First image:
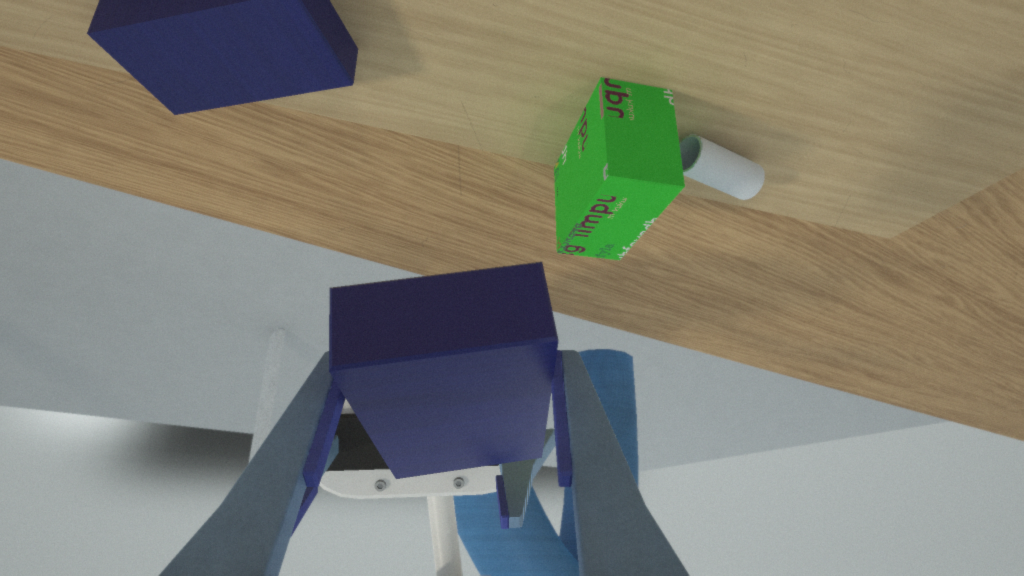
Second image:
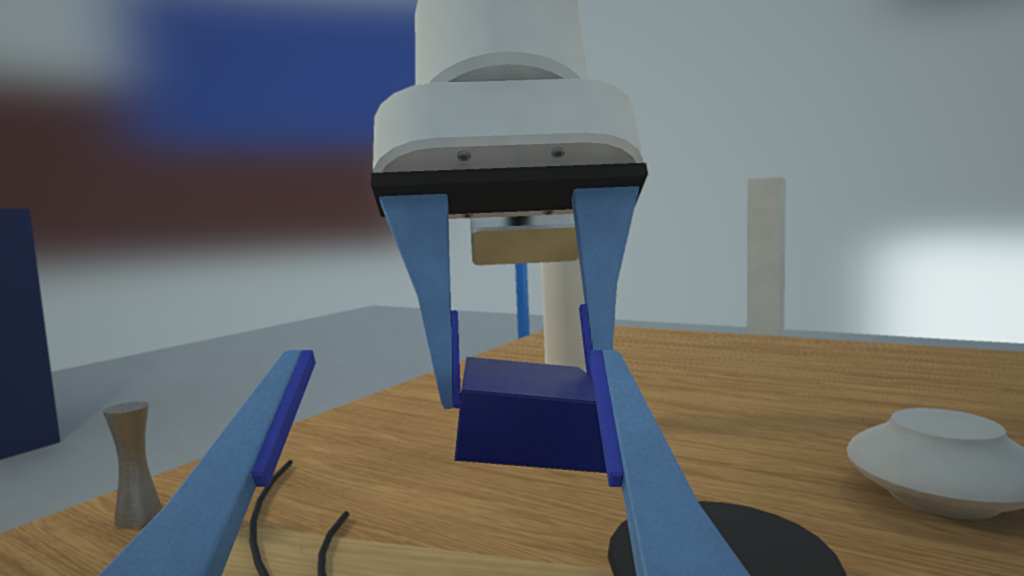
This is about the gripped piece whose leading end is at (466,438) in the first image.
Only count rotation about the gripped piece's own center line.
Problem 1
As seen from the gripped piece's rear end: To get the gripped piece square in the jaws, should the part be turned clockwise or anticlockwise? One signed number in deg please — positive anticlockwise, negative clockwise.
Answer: -8

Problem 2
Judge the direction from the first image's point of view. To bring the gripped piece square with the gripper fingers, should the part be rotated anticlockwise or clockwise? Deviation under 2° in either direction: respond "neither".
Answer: Clockwise

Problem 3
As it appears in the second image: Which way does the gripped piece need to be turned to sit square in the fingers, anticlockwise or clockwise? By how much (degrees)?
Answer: Anticlockwise, 8°
